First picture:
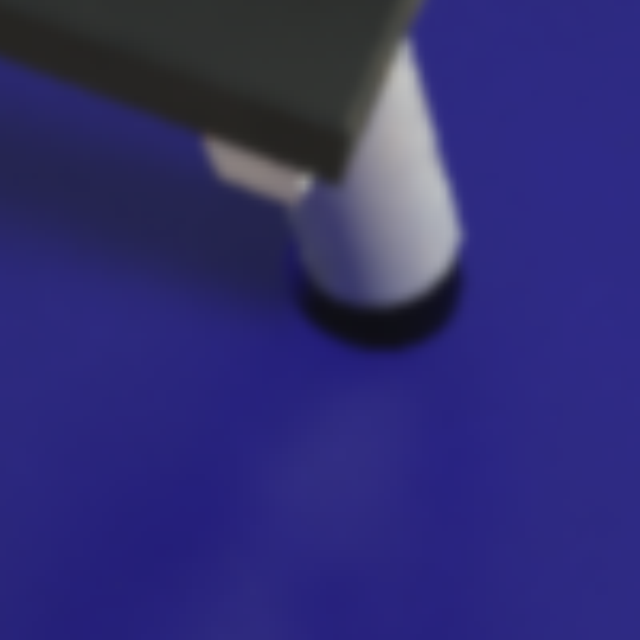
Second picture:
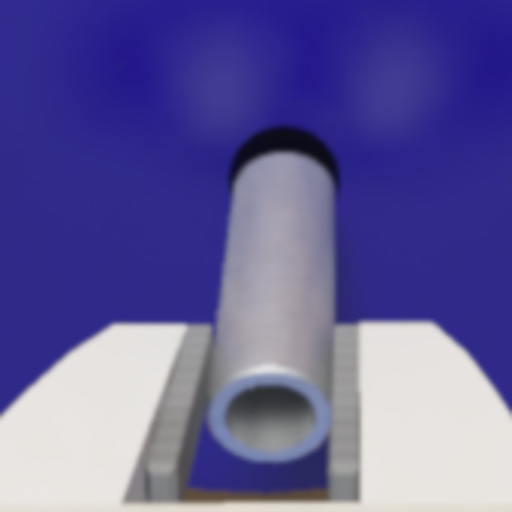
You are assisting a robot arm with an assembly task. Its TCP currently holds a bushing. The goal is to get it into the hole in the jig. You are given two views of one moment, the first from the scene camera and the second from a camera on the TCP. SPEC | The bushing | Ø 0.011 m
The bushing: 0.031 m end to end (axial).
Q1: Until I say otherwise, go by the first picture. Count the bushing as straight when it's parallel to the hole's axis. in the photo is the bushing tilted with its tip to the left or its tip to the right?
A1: right
